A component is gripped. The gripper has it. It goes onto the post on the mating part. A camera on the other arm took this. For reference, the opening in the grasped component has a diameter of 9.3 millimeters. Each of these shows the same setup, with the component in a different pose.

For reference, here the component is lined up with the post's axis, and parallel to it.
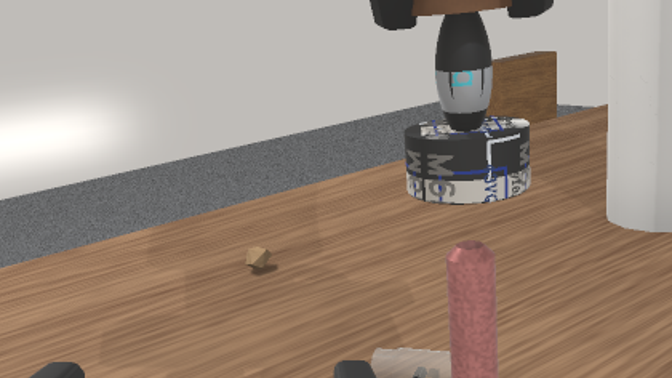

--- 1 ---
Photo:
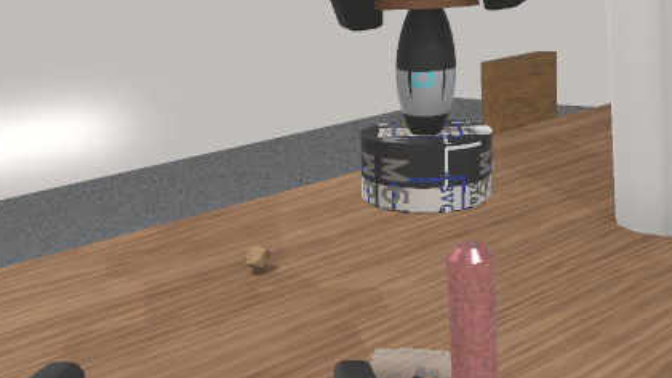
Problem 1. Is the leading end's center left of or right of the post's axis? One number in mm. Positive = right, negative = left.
-7.0

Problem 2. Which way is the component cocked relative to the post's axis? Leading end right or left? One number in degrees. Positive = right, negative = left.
-3

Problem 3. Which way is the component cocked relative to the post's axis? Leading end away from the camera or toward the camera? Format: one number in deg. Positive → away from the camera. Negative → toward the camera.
0

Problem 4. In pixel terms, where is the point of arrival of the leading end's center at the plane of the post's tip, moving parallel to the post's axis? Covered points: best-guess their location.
(429, 263)

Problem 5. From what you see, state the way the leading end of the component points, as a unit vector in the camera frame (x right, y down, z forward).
[0.05, 0.94, 0.33]

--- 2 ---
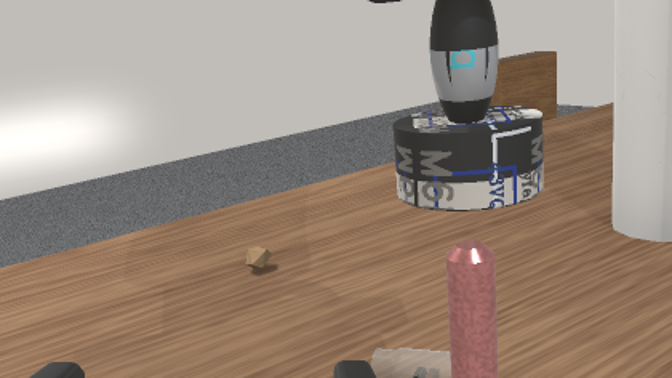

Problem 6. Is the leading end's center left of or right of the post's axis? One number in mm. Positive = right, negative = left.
0.1

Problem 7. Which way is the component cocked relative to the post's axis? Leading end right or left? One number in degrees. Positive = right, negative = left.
0

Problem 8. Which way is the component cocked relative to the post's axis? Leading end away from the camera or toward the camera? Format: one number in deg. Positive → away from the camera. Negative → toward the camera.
0

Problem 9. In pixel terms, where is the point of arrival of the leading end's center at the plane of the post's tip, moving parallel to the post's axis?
(472, 288)

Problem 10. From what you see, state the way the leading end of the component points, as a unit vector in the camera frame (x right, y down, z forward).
[0.10, 0.94, 0.32]
